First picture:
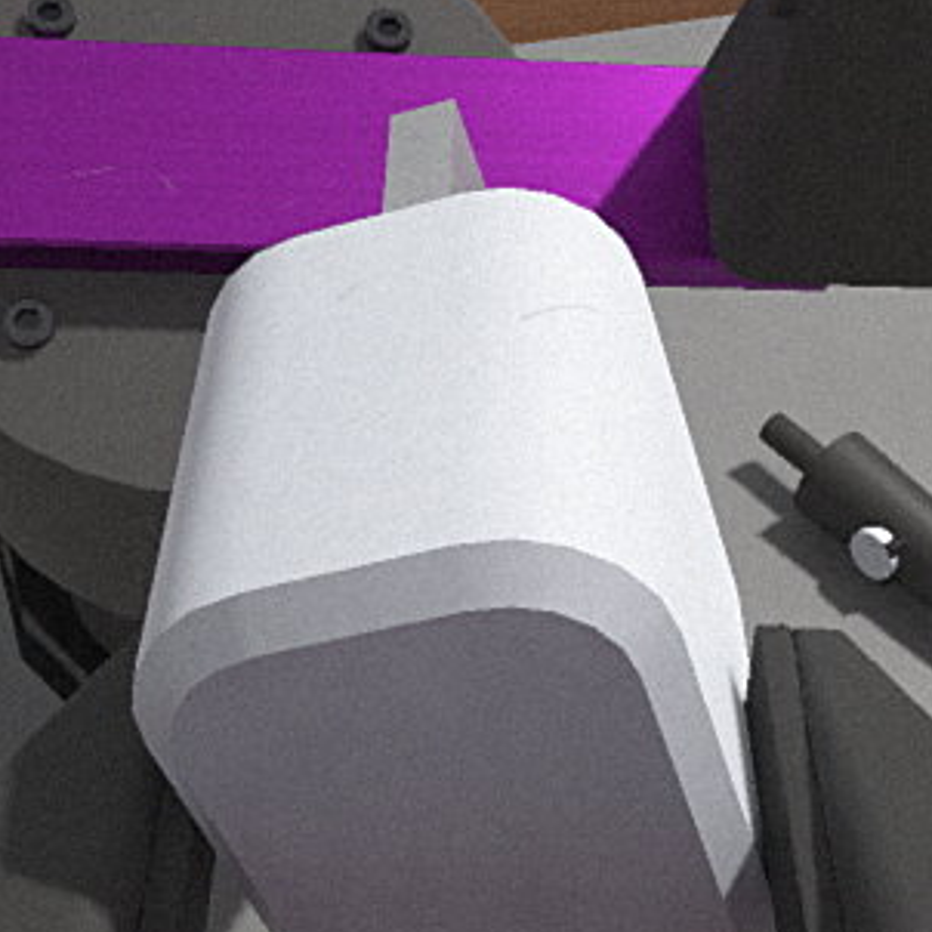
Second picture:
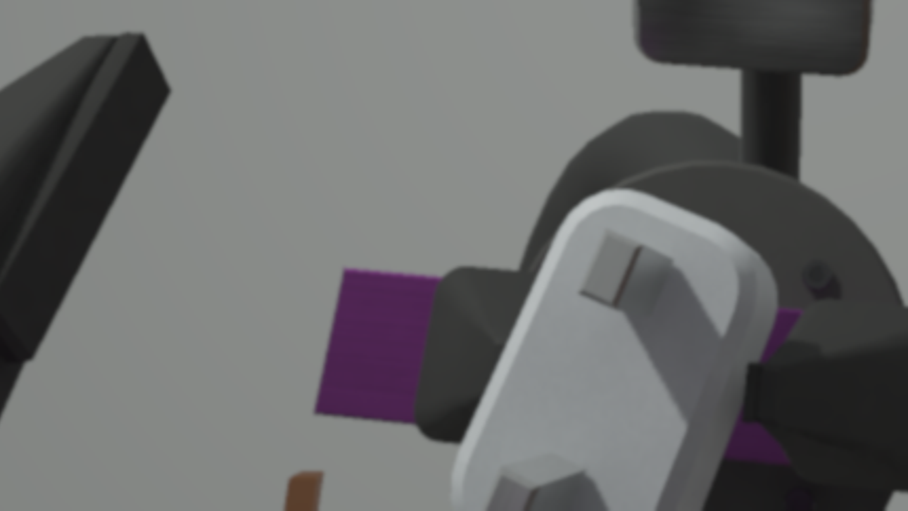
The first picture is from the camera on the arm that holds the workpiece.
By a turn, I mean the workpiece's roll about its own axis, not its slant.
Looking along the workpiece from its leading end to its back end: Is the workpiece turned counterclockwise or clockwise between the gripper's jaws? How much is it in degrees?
clockwise, 17°
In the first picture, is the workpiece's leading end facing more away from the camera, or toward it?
away
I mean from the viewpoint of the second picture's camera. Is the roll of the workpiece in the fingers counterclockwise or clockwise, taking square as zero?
clockwise
